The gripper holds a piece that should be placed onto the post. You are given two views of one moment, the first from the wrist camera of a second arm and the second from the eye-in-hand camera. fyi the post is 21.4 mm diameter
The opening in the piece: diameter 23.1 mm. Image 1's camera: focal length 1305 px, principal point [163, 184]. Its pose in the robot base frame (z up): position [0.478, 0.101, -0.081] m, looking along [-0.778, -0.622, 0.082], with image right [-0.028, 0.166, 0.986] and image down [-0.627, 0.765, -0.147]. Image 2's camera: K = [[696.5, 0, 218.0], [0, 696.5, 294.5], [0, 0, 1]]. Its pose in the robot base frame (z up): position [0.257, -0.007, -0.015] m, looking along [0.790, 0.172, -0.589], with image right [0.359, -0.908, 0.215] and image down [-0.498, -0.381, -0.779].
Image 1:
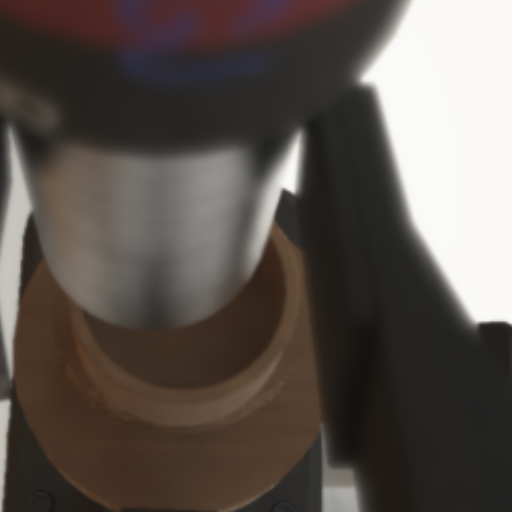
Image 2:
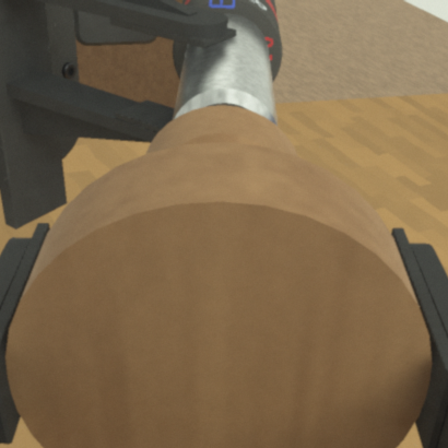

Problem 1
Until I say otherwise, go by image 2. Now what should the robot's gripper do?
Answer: Move the piece 3.6 mm away from the viewer. Then guide it straight on.
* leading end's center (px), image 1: [183, 286]
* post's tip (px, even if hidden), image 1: [152, 224]
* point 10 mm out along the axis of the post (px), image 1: [151, 253]
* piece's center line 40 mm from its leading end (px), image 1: [174, 354]
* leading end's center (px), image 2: [221, 182]
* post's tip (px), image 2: [224, 146]
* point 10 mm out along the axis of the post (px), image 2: [223, 169]
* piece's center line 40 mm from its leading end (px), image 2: [218, 338]
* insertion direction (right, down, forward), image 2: [0.02, -0.59, 0.81]
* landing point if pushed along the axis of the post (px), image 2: [223, 128]
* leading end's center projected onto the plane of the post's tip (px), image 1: [190, 228]
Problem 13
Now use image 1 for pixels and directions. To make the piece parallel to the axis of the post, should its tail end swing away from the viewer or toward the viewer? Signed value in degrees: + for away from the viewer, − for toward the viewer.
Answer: -1
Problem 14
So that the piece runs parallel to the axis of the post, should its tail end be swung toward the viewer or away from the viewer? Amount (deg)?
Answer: toward, 1°
